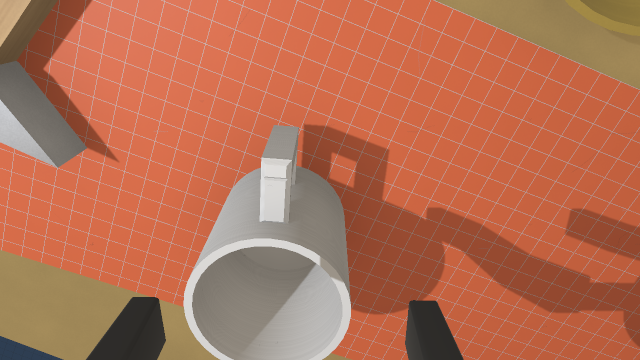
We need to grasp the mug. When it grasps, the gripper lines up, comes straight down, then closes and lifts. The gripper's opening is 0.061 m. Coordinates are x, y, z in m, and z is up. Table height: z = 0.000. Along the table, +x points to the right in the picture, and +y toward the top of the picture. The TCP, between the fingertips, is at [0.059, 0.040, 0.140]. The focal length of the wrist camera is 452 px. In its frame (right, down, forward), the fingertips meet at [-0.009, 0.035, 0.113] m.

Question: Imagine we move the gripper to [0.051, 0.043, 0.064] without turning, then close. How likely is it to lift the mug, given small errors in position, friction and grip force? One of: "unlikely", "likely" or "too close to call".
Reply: too close to call
